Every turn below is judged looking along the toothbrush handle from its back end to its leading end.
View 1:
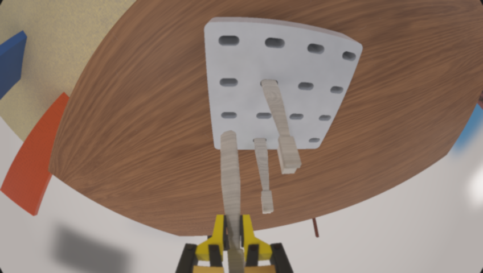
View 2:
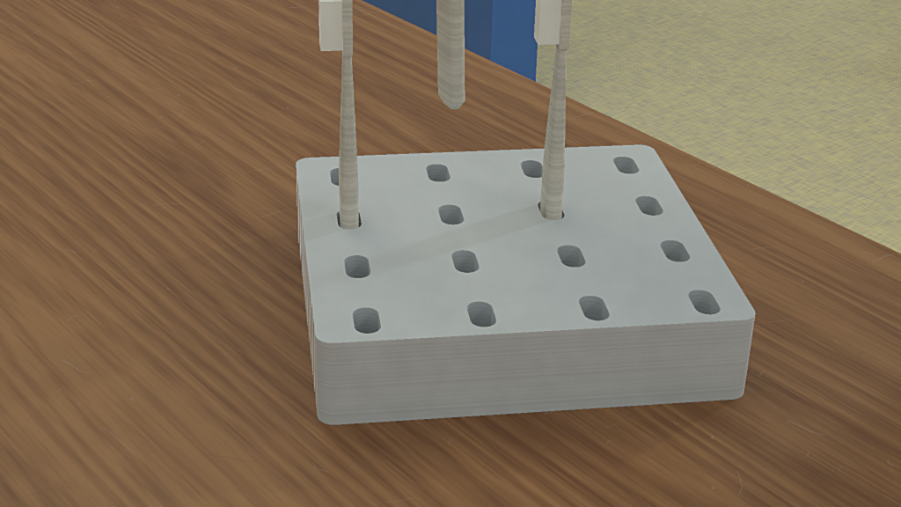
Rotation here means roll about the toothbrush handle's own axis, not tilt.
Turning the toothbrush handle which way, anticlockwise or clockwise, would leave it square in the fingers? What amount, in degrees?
21.3° clockwise

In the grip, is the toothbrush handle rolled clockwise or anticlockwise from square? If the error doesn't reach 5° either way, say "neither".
Anticlockwise
